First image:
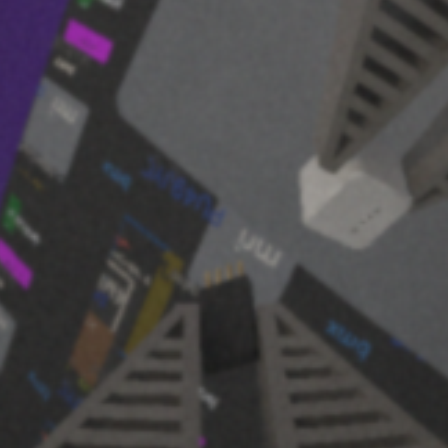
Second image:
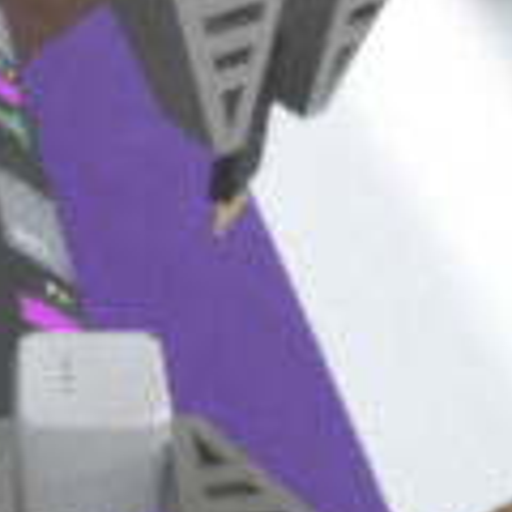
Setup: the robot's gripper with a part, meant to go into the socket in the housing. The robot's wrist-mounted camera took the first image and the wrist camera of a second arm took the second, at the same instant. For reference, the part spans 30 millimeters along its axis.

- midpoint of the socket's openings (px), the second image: (66, 371)
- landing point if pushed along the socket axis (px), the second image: (223, 277)
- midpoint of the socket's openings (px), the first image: (366, 220)
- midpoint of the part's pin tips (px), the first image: (224, 268)
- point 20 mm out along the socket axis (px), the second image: (68, 237)

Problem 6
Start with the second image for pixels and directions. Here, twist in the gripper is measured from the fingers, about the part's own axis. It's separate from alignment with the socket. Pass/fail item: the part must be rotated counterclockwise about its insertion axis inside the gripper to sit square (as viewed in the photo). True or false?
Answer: False

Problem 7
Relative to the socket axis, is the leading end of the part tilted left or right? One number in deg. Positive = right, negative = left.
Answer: -3
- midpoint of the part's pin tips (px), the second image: (228, 219)
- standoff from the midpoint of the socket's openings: 9.9 mm
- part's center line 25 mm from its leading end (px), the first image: (228, 347)
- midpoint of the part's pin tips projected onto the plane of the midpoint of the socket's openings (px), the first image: (225, 236)

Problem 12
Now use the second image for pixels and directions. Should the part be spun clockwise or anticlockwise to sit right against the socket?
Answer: anticlockwise

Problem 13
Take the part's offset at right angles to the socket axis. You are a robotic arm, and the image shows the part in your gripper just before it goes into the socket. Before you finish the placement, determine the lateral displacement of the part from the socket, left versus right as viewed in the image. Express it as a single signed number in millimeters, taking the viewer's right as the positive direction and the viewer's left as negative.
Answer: +20.8 mm

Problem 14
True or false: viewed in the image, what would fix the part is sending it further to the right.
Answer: False

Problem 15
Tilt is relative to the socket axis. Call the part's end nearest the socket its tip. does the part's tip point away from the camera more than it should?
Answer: yes

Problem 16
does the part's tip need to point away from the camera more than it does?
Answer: no

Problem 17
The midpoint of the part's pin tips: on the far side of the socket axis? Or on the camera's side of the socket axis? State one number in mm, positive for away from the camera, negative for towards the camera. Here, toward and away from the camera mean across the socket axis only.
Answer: +25.7

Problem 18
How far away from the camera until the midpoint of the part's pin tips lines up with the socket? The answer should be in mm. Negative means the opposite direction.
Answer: -25.7

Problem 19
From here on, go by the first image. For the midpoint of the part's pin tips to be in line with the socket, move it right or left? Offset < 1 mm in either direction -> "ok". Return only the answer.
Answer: right

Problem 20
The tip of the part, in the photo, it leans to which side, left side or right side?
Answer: left

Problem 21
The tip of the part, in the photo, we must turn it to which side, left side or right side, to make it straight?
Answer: right

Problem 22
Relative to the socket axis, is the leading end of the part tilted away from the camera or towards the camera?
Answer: away
